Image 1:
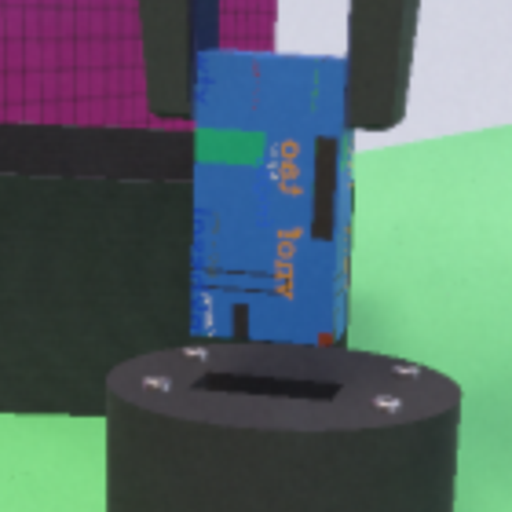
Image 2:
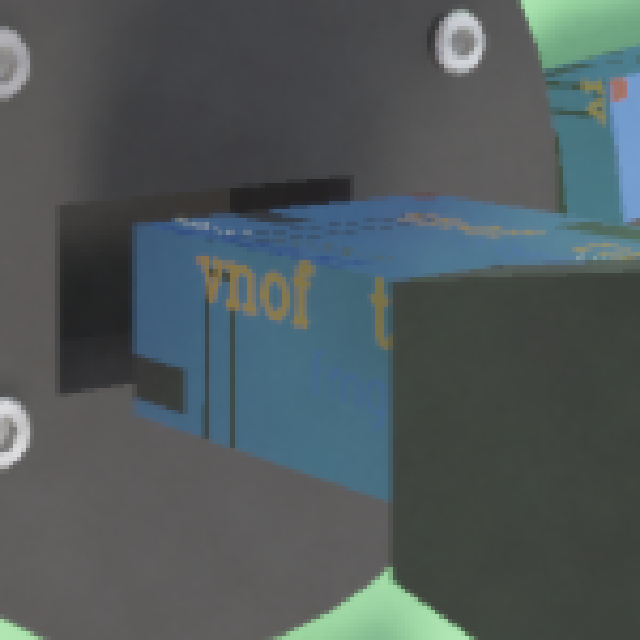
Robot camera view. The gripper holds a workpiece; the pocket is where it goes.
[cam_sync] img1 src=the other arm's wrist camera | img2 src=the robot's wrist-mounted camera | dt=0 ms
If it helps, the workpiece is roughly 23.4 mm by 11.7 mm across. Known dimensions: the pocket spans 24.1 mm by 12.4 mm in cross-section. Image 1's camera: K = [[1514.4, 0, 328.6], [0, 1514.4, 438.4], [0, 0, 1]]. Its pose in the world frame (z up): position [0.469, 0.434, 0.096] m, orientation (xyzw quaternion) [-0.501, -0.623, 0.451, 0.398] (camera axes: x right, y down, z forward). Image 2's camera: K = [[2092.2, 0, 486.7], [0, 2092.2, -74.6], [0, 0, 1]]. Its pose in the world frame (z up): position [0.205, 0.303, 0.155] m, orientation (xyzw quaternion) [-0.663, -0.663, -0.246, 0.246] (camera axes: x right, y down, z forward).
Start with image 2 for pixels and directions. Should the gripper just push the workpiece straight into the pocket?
Yes. It's lined up and straight, so slide it straight in.
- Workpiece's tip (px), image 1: (268, 333)
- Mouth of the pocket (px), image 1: (267, 386)
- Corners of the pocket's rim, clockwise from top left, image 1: (187, 388), (207, 371), (344, 383), (331, 401)
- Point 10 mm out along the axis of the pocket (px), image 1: (269, 327)
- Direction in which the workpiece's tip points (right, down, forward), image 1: [-0.05, 0.96, 0.28]
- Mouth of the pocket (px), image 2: (212, 279)
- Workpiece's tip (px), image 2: (287, 297)
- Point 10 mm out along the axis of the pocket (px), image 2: (297, 299)
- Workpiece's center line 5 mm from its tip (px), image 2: (333, 308)
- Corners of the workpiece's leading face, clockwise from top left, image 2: (133, 224), (426, 192), (425, 362), (132, 414)
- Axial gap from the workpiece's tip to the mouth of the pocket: 8.9 mm
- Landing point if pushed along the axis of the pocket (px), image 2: (212, 279)
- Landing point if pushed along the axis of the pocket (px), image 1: (266, 386)
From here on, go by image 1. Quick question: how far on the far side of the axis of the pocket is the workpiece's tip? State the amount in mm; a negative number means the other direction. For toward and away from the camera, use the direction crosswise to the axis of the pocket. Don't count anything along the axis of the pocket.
0.0
